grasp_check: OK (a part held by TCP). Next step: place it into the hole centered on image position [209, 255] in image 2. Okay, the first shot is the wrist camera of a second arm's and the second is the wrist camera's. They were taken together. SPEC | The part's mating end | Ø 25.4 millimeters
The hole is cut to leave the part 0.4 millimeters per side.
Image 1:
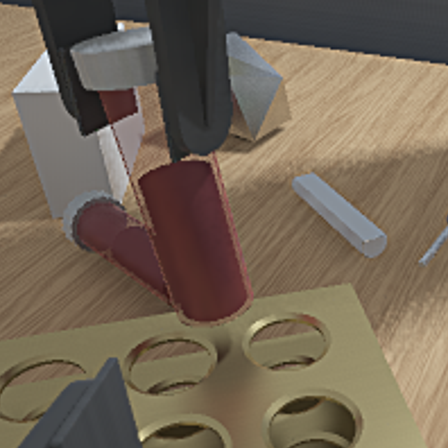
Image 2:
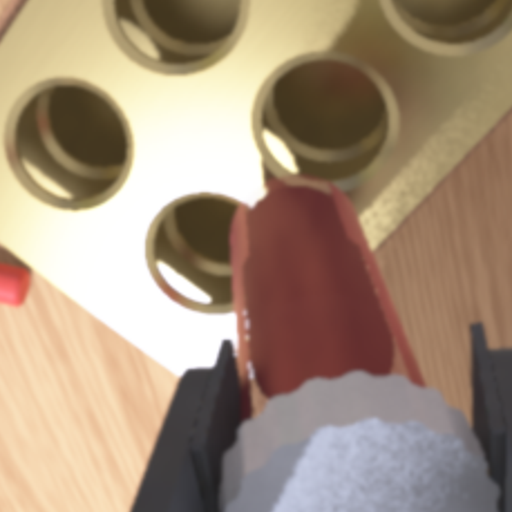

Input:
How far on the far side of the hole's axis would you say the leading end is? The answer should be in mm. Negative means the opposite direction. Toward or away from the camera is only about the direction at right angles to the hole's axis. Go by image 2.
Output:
-16.8

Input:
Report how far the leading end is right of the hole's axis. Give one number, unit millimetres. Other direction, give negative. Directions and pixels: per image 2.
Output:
15.5

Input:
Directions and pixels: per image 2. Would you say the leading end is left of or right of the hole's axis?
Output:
Right

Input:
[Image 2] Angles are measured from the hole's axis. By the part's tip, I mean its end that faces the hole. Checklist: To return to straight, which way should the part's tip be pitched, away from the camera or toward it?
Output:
The tip should be pitched 3.4° toward the camera.

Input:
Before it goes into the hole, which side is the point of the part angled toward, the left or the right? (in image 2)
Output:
It's angled toward the left.

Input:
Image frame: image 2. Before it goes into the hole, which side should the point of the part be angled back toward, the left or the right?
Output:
It should be angled back toward the right.
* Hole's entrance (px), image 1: (287, 340)
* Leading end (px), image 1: (216, 307)
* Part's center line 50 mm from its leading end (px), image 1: (172, 165)
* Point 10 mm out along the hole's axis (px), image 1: (285, 318)
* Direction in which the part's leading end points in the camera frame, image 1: [0.12, 0.83, 0.54]
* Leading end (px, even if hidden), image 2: (295, 233)
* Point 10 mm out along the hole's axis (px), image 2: (201, 275)
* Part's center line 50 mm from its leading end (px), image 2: (325, 368)
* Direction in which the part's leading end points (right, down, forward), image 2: [-0.18, -0.42, 0.89]
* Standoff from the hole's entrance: 13.0 mm
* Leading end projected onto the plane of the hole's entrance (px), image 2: (300, 209)
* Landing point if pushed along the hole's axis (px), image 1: (221, 336)

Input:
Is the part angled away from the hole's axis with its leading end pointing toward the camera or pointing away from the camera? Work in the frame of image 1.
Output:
Toward

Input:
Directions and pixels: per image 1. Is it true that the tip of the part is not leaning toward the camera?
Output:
No
